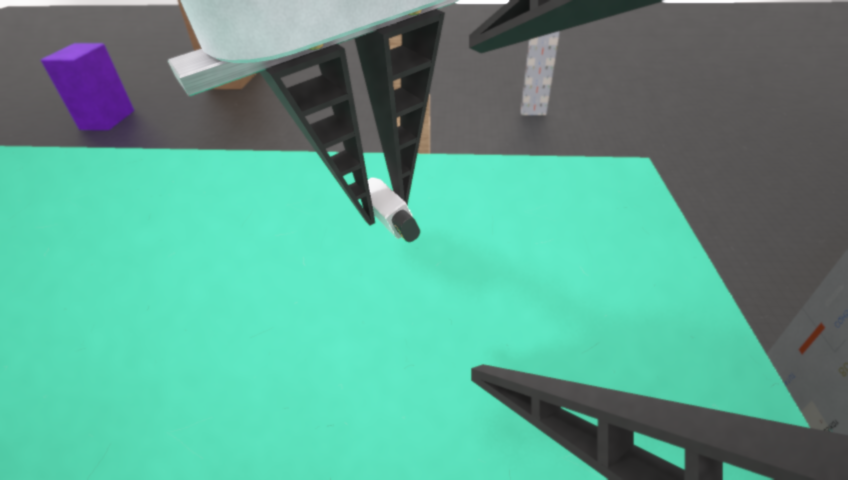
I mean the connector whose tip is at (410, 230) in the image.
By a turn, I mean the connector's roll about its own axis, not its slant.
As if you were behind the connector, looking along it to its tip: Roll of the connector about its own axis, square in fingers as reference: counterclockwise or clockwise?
clockwise
